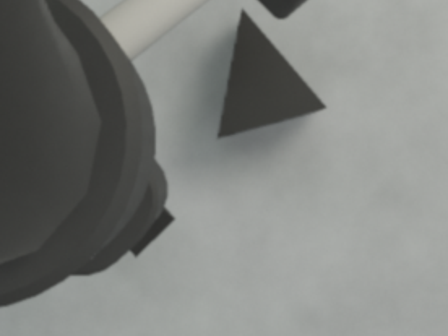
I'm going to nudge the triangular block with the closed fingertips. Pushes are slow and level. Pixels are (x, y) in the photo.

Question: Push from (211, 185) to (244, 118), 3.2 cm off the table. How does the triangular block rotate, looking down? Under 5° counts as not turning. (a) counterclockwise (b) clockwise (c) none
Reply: b
